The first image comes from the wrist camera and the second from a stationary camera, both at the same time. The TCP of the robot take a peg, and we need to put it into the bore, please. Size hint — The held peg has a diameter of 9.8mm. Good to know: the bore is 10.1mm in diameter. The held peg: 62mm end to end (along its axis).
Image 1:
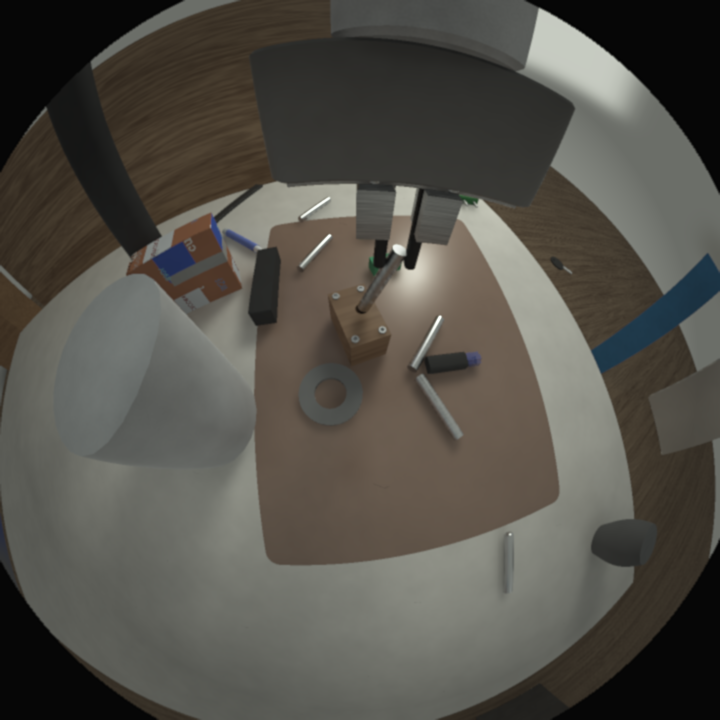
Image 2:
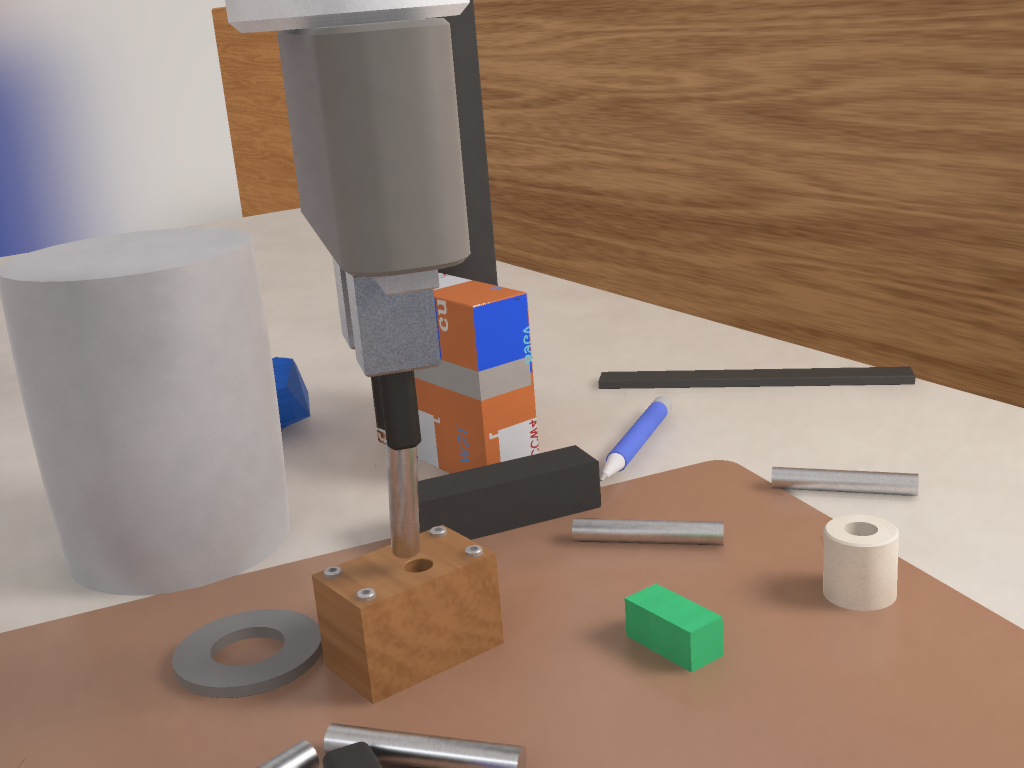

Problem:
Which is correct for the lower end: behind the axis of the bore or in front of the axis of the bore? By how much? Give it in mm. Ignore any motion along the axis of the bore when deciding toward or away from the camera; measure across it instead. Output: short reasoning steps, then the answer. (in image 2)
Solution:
Image 2: lower end at (405, 548), bore at (418, 565)
Image 1: lower end at (363, 306), bore at (361, 308)
Let g be the gap along the axis, d the offset away from image 2's camera, and s the offset to the right in image 2
s ≈ -3.6 mm
In image 2 it looks 6.1 mm out along the axis: 0.89 g + 0.45 d = 6.1
In image 1 it looks 1.5 mm across the axis (right is positive): -1.0 d + 0.09 s = 1.5
Solving: g = 7.8 mm, d = -1.8 mm
Answer: In front, 1.8 mm

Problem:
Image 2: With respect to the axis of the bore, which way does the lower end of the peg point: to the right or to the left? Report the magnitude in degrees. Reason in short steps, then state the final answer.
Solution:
Lower end at (405, 548)
30 mm back along its center line: (402, 481)
If it were straight, that would be at (396, 467)
The difference has a component of 5.0 px to the right
At about 3.05 px/mm, that's 5.0 / 3.05 = 1.6 mm
Its rear end leans asin(1.6 / 30) = 3° that way, so its lower end points to the left
Answer: Left, 3 deg

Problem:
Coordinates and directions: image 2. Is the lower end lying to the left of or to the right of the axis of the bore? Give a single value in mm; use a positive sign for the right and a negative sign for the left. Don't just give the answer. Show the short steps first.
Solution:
Lower end at (405, 548), bore at (418, 565)
Gap along the axis ≈ 7.7 mm
Pushed straight in, it lands at (408, 568)
Its miss has a component of 10.5 px to the left
Scale that way ≈ 2.92 px/mm
Offset = 10.5 / 2.92 = 3.6 mm
Answer: -3.6

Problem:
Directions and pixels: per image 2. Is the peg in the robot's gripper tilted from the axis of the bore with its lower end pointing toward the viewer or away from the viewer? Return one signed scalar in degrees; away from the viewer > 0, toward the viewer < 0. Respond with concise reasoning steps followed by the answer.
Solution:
If it were straight, the peg would be seen about 64° from end-on
It's seen about 46° from end-on
Its rear end leans 64 - 46 = 18° toward the viewer, so its lower end points away from the viewer
Answer: 18
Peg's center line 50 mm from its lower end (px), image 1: (391, 263)
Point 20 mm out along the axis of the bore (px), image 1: (362, 293)
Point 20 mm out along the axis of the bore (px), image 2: (412, 512)
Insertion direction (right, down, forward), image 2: [0.08, 0.95, 0.32]
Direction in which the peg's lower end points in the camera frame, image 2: [-0.02, 0.81, 0.59]
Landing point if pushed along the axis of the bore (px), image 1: (363, 312)

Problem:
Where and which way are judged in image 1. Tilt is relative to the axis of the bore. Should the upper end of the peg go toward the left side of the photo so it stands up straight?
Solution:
Yes

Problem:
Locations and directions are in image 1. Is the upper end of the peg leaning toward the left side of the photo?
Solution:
No

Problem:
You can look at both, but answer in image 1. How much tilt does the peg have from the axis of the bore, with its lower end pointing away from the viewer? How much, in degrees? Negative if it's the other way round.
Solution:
-2

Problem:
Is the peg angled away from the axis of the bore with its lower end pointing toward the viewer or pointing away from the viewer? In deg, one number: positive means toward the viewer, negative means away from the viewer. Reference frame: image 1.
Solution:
2
